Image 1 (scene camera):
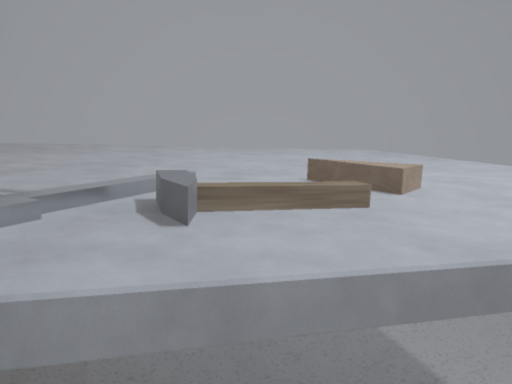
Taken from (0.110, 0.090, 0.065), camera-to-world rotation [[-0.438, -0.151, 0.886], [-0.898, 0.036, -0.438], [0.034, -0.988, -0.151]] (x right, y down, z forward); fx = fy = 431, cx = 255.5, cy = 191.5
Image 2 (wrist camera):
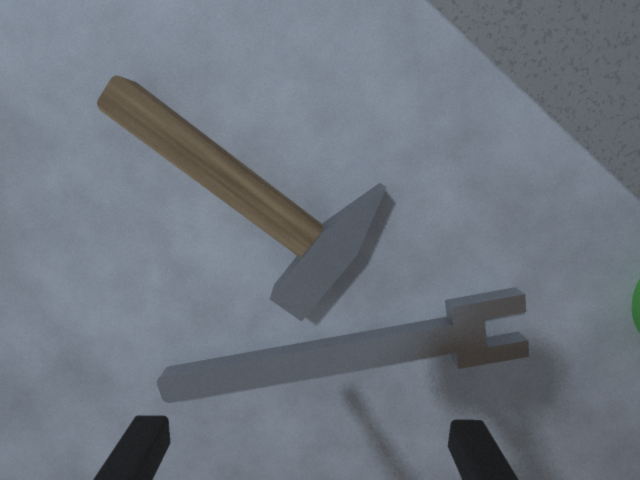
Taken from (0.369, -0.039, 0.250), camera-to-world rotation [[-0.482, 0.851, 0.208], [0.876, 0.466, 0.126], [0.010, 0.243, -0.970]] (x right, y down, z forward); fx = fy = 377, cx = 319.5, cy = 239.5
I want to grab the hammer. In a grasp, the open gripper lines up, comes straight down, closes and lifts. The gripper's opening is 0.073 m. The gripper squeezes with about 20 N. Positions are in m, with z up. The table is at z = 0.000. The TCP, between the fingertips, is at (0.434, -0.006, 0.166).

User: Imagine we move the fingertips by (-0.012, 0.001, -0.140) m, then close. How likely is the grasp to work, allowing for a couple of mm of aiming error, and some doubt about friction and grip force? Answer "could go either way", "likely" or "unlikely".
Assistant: could go either way
